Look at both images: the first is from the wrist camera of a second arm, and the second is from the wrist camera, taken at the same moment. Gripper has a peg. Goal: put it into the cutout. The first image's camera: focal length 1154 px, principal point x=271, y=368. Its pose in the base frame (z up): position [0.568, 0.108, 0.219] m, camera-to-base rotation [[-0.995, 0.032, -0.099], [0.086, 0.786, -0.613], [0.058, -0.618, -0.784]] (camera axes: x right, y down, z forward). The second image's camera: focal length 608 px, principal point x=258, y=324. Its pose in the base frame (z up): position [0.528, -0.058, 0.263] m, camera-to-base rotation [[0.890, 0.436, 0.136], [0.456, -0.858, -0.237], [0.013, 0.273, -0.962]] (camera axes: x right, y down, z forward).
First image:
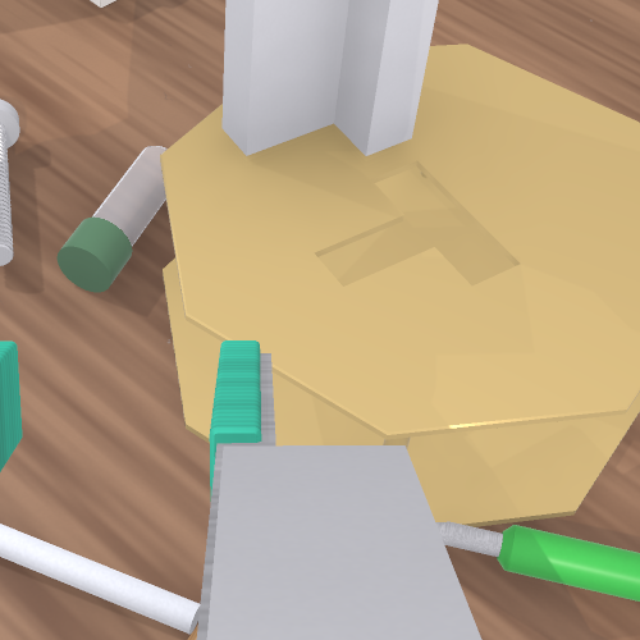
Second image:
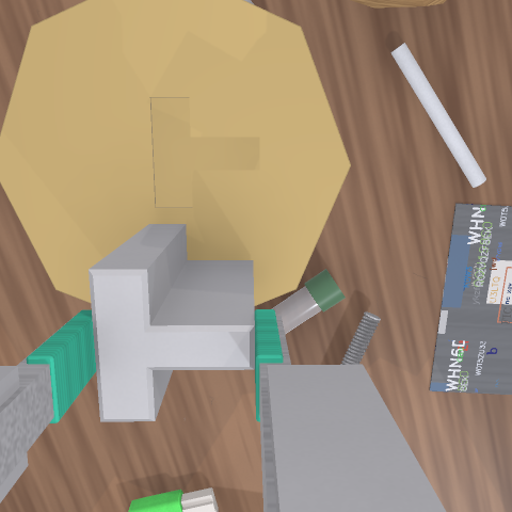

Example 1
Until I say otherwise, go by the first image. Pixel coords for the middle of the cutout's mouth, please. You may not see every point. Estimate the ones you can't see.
x=399, y=239
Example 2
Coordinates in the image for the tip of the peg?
x=301, y=121
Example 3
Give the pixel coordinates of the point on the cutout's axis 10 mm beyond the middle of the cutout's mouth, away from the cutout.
x=406, y=205
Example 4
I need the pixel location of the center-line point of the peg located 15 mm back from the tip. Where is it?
x=306, y=69
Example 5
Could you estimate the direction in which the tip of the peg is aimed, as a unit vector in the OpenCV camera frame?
[-0.06, 0.62, 0.78]
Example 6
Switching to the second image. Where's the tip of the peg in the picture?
x=202, y=274
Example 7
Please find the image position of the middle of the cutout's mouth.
x=206, y=153
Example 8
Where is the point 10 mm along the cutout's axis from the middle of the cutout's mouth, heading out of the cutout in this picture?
x=204, y=153
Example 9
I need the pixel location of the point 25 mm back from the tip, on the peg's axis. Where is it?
x=197, y=289
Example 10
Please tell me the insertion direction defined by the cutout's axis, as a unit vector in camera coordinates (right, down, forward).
[-0.01, -0.27, 0.96]
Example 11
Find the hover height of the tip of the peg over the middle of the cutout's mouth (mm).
0.3
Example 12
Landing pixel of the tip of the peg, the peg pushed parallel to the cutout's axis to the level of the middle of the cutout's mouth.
x=202, y=274
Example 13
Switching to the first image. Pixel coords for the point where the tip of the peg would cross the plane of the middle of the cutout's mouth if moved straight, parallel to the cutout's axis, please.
x=301, y=122
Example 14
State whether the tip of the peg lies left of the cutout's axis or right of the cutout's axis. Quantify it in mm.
26.0 mm left
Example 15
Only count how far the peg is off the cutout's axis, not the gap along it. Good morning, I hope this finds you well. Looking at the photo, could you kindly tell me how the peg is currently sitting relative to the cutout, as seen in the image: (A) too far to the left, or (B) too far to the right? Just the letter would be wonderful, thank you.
A
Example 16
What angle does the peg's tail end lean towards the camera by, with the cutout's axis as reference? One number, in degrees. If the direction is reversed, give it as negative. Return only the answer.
0
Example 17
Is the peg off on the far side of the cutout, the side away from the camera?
Yes
